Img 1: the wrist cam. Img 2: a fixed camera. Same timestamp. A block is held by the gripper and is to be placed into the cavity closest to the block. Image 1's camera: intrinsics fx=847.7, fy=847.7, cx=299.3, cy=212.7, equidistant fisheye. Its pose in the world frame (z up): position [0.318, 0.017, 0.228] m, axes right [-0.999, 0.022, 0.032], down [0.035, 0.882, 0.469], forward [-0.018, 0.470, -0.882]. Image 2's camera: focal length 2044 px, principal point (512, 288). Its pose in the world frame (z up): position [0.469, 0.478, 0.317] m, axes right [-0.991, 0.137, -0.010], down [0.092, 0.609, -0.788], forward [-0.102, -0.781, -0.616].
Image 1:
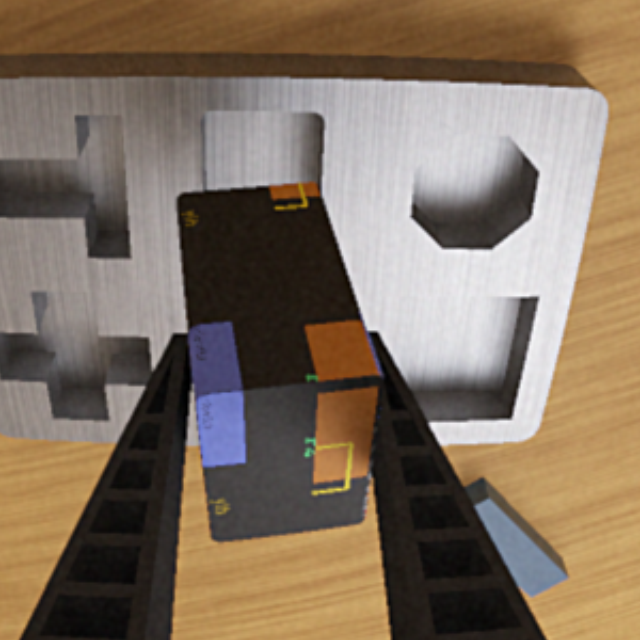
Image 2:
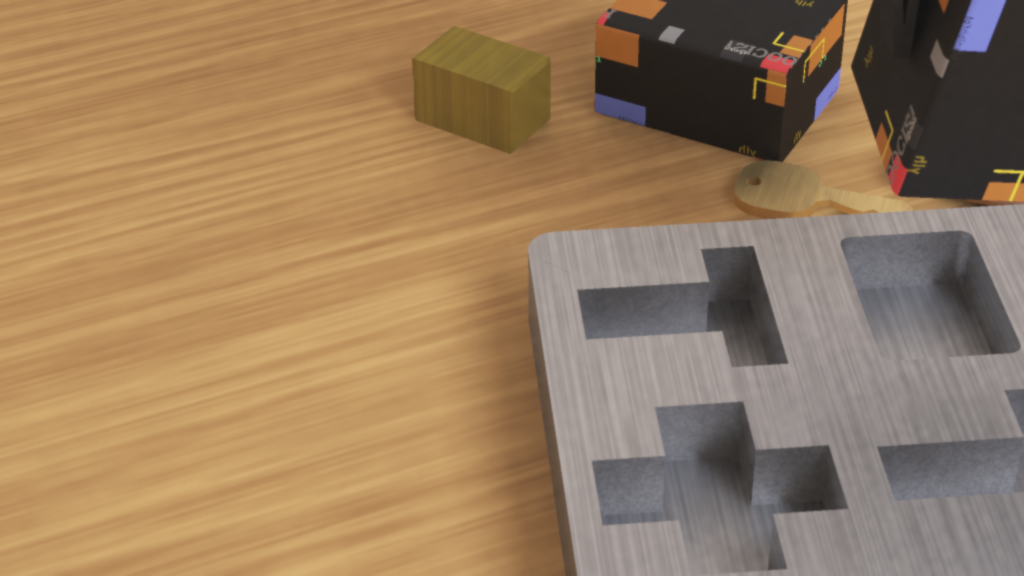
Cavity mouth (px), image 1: (262, 191)
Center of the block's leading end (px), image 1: (250, 268)
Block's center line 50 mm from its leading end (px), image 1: (284, 442)
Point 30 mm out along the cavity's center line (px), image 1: (261, 247)
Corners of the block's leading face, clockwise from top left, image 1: (174, 192), (320, 180), (314, 333), (188, 345)
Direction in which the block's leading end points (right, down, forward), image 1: [-0.17, -0.58, 0.79]
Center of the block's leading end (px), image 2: (936, 130)
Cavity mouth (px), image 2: (927, 293)
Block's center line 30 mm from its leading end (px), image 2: (978, 23)
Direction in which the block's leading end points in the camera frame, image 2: [-0.14, 0.70, 0.70]
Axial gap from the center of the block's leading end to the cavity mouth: 43.9 mm
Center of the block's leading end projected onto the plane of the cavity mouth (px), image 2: (914, 286)
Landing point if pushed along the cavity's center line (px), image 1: (253, 182)

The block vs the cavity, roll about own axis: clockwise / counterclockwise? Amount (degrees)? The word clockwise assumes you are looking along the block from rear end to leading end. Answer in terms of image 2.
Counterclockwise, 1°

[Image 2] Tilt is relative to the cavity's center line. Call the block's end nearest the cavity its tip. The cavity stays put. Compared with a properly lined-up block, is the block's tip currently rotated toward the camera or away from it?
The tip is rotated 5° away from the camera.

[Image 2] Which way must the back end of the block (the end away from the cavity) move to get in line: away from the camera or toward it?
Away from the camera

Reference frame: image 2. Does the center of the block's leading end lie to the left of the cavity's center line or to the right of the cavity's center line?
Left

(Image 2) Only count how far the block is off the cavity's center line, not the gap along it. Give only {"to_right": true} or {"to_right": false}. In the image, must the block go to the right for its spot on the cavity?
{"to_right": true}

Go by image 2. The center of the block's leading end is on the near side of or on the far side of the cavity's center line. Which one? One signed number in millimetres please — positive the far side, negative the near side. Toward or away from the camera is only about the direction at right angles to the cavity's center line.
1.6
